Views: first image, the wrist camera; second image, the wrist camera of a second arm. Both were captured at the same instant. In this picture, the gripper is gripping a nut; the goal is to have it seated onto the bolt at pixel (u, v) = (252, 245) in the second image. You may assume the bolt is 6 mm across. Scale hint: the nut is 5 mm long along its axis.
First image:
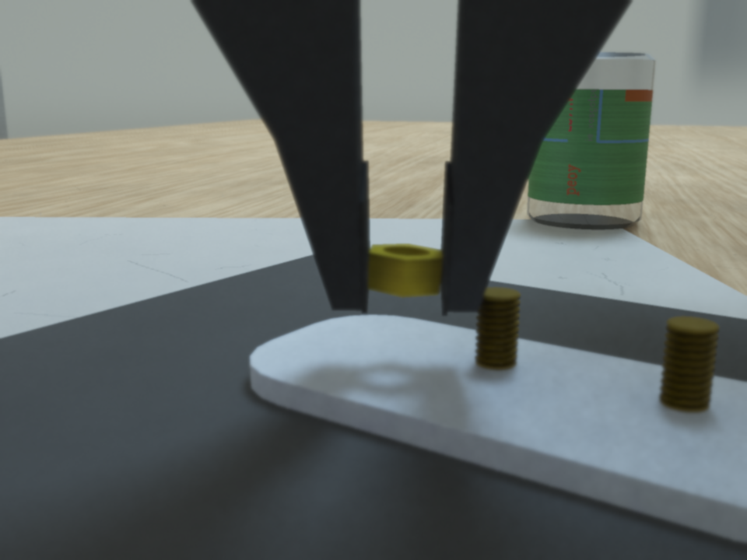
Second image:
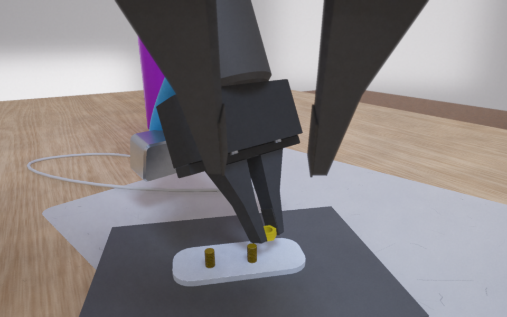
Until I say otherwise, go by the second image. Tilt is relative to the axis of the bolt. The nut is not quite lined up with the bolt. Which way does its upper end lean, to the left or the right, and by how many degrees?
To the left, 2.3°

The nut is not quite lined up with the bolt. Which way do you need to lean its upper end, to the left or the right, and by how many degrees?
To the right, 2.3°

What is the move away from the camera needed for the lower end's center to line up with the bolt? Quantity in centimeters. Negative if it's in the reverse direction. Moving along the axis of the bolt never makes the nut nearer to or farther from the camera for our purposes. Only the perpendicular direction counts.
-0.89

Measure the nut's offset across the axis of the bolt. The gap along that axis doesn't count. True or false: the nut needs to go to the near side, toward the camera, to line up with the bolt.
True

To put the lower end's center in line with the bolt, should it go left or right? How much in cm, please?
left, 0.93 cm

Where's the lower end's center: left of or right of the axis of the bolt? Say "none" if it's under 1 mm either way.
right

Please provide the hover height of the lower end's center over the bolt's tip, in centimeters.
0.04 cm

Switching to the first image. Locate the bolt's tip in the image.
[498, 292]

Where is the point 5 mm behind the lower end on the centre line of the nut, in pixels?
[406, 251]

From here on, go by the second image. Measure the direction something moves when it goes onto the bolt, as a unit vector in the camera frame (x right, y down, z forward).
[0.01, 0.95, 0.32]

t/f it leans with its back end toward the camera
true

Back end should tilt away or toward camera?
away

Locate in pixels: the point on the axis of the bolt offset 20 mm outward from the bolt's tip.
[251, 215]

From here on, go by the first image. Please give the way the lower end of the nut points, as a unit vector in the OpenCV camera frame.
[-0.07, 0.97, 0.24]

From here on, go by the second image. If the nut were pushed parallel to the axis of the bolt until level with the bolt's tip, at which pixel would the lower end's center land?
[267, 237]

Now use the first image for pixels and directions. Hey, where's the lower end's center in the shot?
[403, 287]

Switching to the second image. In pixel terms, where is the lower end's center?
[267, 237]

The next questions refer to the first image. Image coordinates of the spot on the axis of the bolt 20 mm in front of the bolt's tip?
[505, 142]

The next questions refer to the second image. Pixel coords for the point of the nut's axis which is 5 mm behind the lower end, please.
[267, 230]

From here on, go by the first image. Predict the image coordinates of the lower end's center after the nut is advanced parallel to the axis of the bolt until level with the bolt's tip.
[403, 290]
